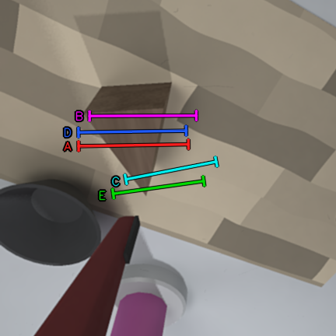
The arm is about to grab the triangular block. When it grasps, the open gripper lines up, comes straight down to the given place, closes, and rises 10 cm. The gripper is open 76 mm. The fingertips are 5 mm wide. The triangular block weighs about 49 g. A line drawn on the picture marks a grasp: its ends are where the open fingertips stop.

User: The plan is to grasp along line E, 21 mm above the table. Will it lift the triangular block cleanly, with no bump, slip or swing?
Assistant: No.
